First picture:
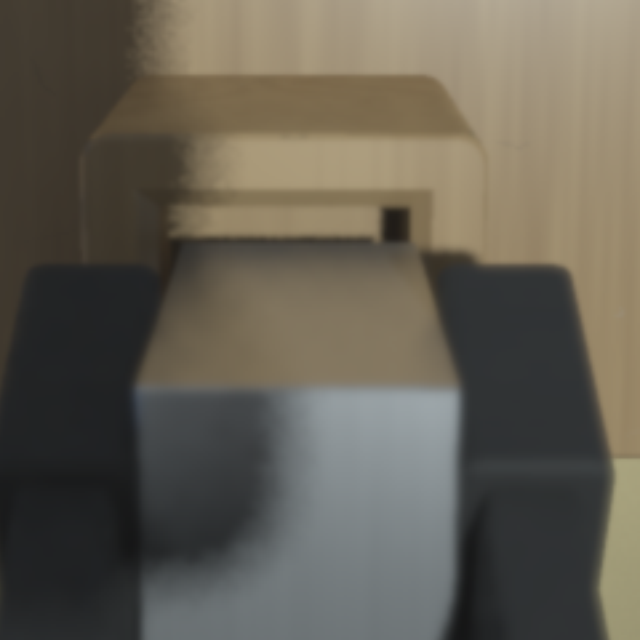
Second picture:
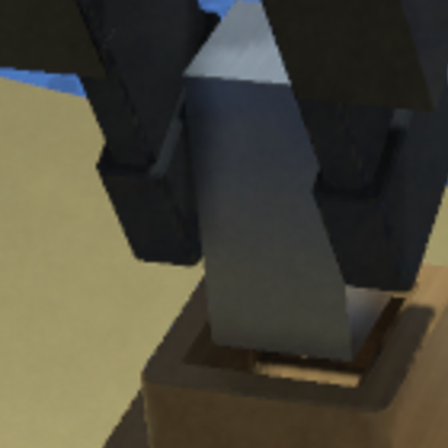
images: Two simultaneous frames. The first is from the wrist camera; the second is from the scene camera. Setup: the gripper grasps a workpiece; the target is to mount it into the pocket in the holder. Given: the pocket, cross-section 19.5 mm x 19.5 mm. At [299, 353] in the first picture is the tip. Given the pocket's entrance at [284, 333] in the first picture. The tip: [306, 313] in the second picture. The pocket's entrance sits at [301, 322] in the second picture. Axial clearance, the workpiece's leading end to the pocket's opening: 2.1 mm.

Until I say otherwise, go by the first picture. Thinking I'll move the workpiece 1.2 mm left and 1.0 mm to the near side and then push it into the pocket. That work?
Yes. It's already straight, so go ahead.
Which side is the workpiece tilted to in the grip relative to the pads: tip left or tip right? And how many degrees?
0°
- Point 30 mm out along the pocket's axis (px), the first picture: [279, 467]
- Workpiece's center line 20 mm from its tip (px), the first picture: [298, 438]
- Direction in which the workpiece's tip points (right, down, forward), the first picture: [0.00, -0.20, 0.98]
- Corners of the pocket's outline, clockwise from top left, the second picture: [253, 269], [405, 287], [352, 378], [197, 357]
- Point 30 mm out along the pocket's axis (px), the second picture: [280, 109]
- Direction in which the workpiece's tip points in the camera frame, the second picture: [0.16, 0.81, 0.56]
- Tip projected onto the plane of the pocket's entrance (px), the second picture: [308, 328]
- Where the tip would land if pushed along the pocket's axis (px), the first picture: [299, 346]
